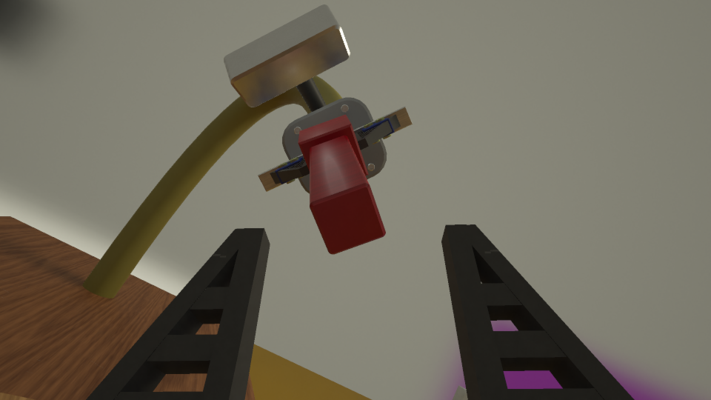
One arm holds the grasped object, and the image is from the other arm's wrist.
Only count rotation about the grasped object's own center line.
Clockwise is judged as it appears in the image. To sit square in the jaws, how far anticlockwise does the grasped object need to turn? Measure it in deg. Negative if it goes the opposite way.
5
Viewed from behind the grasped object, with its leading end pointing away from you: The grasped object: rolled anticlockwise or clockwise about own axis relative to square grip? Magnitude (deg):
5 deg anticlockwise
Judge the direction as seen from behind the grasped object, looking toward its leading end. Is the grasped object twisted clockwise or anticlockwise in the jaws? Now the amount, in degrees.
5 deg anticlockwise
